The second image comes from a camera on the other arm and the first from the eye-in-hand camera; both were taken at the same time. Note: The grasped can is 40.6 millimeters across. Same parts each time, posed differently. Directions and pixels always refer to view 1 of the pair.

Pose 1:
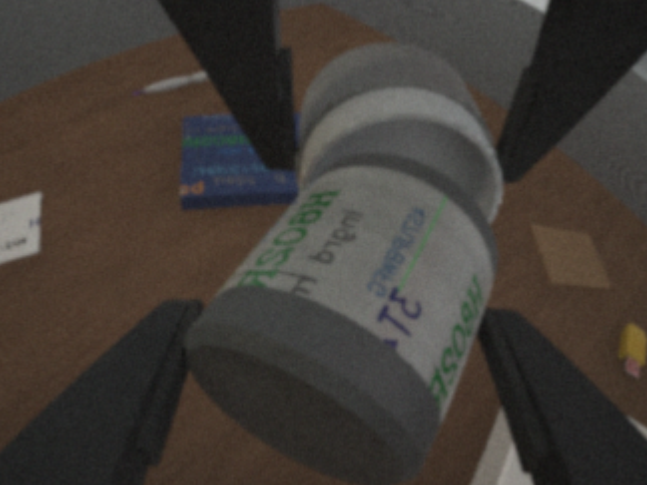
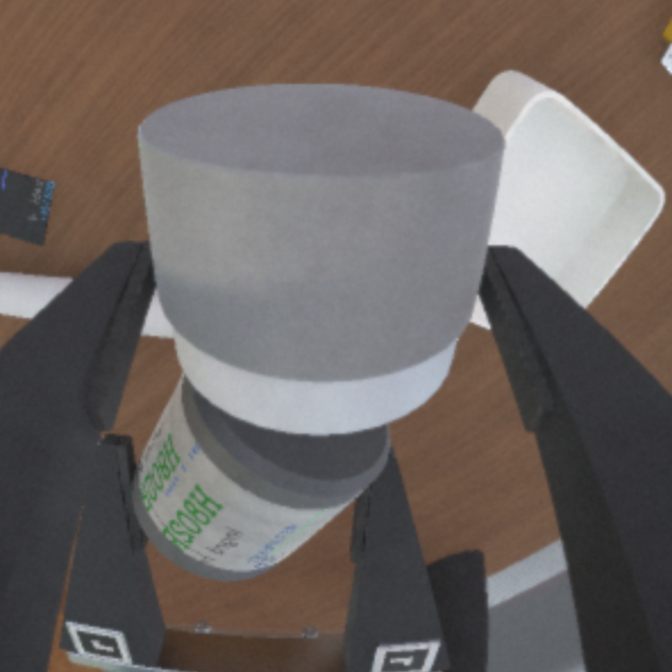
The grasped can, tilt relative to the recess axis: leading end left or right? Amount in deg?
Right, 25.7°
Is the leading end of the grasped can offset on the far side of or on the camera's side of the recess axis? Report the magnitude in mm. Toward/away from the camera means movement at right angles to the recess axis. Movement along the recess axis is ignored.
Camera's side, 2 mm
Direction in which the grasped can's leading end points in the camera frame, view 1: [0.48, -0.71, 0.52]

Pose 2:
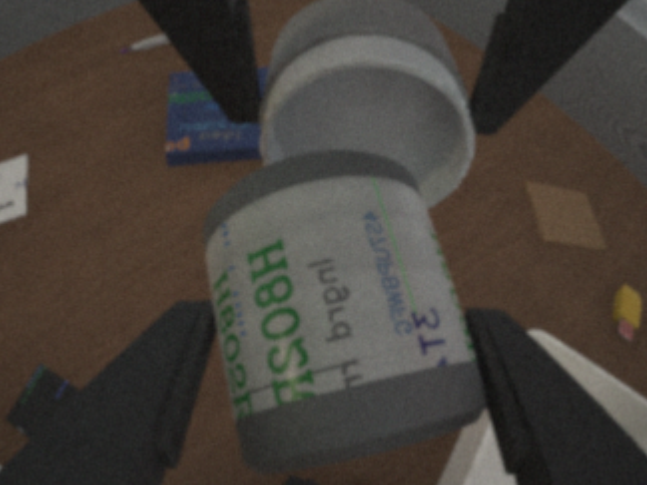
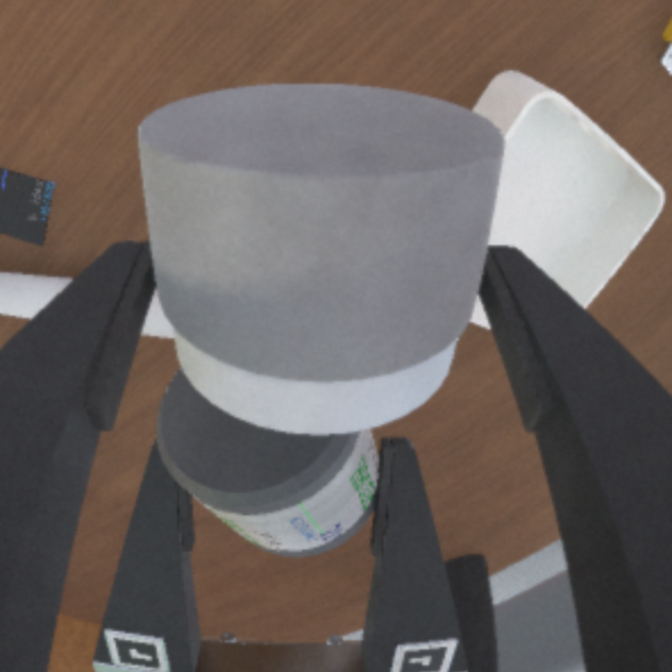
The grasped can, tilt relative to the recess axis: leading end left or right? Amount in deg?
Left, 13.9°
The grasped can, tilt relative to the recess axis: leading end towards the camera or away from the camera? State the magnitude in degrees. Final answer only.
Towards, 15.4°
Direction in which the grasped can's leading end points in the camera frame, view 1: [-0.22, -0.93, 0.29]

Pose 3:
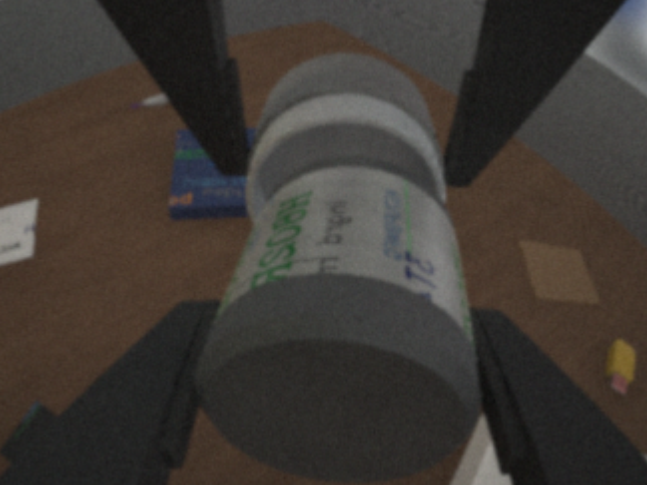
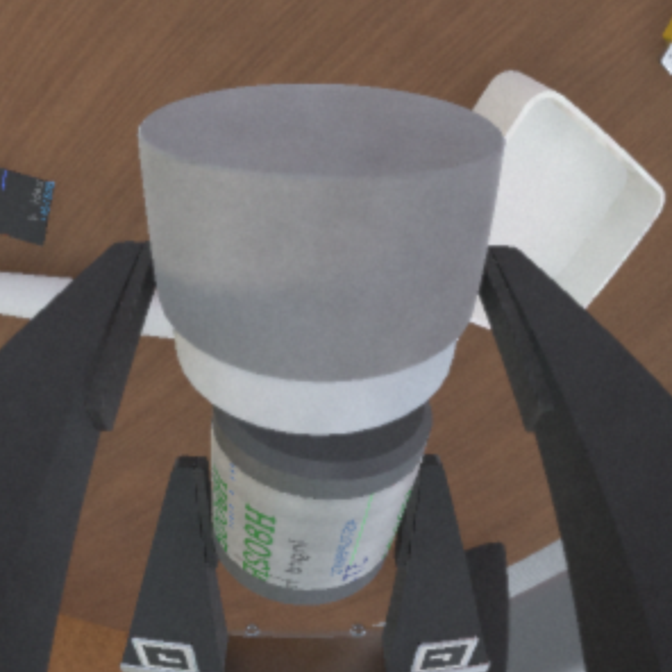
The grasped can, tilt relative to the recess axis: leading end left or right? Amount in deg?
Right, 4.0°
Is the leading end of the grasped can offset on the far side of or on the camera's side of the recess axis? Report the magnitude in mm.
Camera's side, 1 mm
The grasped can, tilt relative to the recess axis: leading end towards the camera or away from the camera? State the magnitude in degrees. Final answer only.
Away, 7.0°
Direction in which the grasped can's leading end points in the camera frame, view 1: [0.14, -0.68, 0.72]

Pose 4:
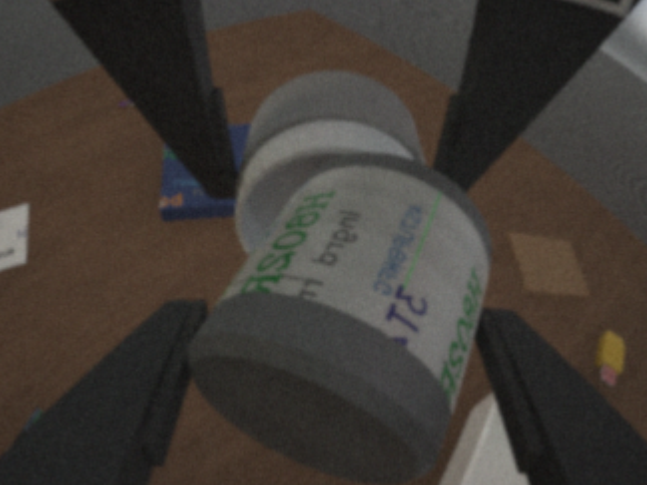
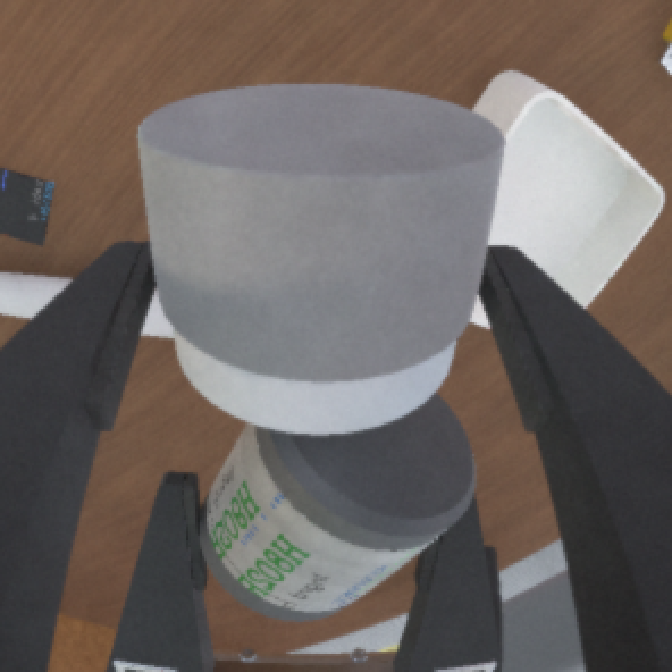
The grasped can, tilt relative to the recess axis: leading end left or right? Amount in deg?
Right, 21.8°
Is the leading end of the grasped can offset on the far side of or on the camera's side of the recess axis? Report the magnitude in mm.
Camera's side, 9 mm
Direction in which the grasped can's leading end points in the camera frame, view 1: [0.41, -0.73, 0.54]

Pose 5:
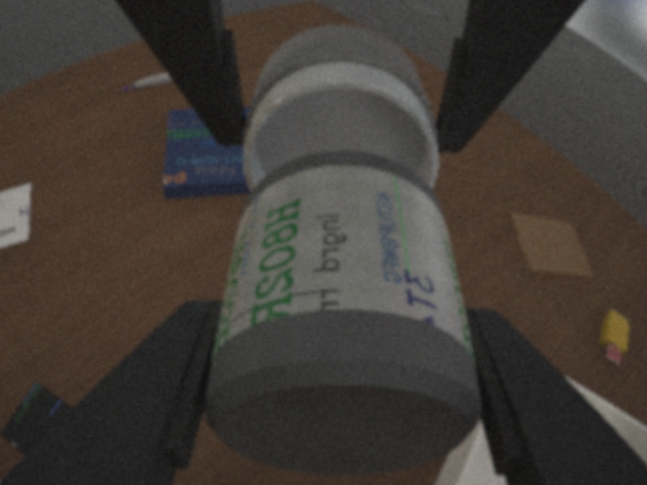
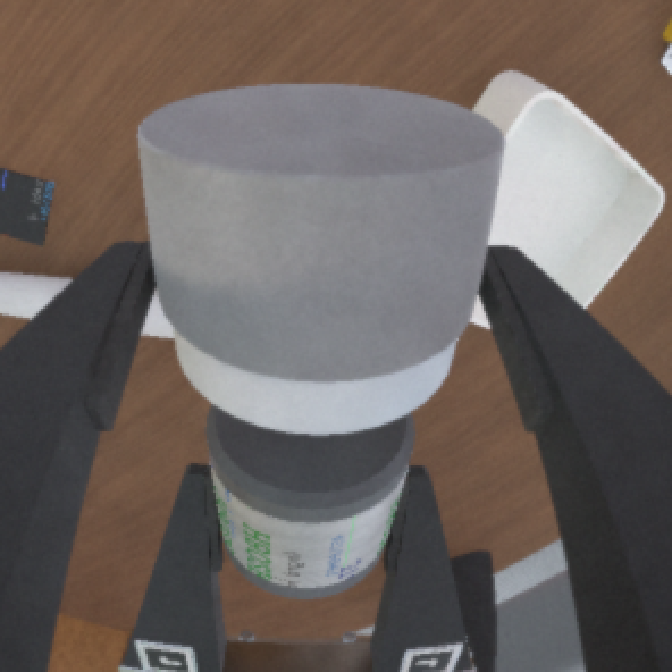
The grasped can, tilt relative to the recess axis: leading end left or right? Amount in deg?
0.0°
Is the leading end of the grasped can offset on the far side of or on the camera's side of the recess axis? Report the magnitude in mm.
0 mm
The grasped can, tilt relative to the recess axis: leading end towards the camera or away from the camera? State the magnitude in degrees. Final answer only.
0.0°
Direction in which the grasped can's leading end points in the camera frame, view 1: [0.04, -0.79, 0.61]
